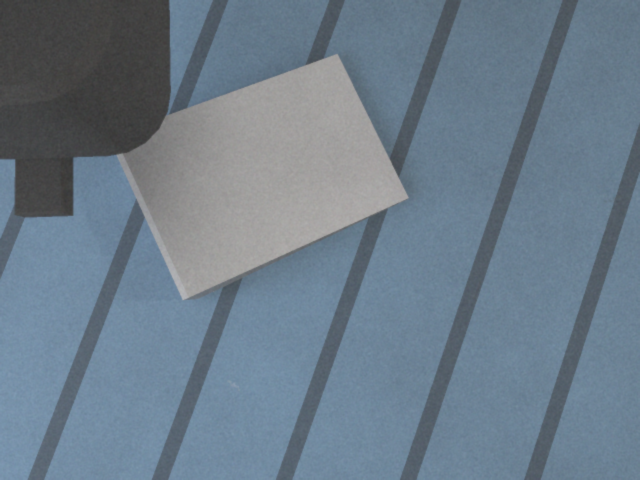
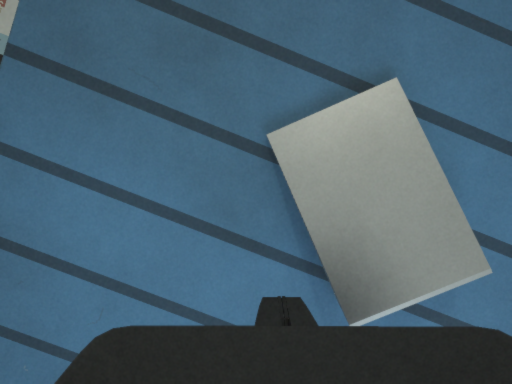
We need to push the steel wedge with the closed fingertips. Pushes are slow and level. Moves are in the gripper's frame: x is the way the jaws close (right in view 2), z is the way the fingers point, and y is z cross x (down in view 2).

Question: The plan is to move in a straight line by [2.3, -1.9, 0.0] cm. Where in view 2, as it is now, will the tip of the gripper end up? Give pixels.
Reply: [338, 260]

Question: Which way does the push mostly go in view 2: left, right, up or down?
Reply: right

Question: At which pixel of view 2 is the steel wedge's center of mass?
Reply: [379, 221]

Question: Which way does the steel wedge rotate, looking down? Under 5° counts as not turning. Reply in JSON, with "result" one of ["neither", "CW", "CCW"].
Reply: {"result": "neither"}
